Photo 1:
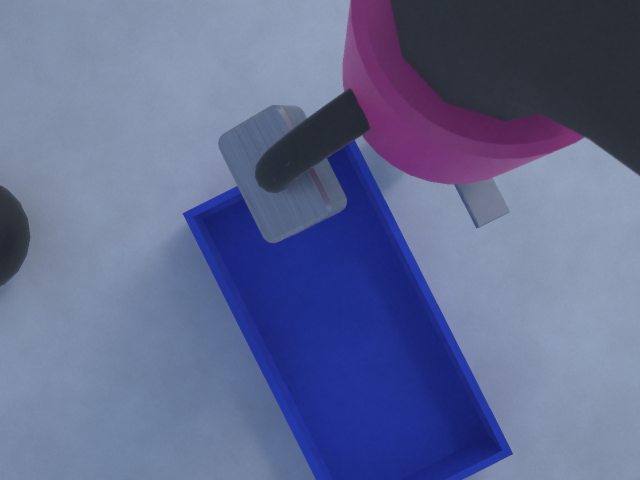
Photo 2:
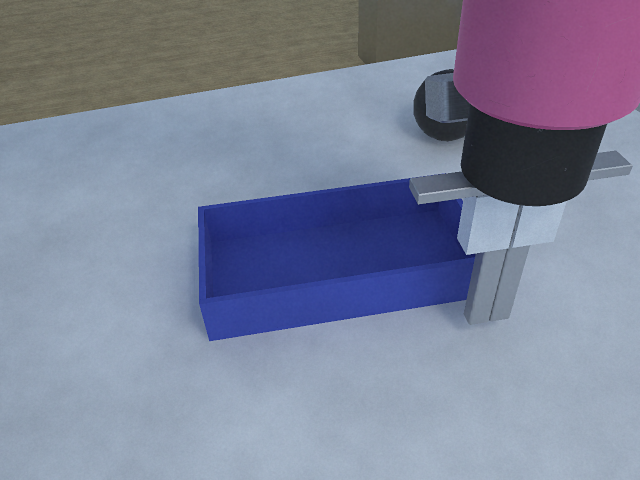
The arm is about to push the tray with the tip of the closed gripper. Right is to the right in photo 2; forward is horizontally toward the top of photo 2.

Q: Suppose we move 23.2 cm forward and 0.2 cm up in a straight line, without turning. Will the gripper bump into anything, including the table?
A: Yes.
